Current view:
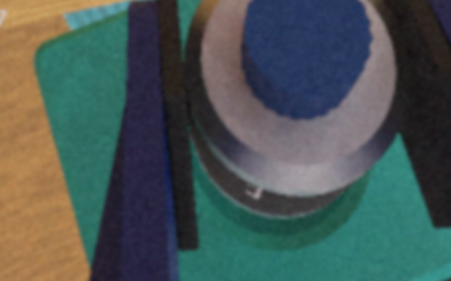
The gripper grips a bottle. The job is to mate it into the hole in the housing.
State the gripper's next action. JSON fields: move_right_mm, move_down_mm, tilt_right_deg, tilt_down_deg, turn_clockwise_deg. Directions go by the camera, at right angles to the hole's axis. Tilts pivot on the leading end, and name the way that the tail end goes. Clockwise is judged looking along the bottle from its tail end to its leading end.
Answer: {"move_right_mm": 0.2, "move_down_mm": 0.3, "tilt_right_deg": 0, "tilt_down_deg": 0, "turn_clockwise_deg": 0}

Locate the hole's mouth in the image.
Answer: [272, 136]

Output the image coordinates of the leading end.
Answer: [275, 121]

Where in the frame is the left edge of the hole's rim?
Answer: [186, 136]

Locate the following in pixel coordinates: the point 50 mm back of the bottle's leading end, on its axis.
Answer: [307, 29]

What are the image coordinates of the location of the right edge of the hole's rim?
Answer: [358, 135]

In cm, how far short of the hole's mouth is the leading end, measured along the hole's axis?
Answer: Can't tell exactly when looking along the axis: probably 0.60 to 2.30 cm. A side view would settle it.

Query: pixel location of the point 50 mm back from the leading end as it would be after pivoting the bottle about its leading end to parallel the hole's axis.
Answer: [307, 29]

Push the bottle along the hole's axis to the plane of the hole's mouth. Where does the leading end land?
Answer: [271, 133]

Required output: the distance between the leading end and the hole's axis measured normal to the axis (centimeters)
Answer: 0.04 cm
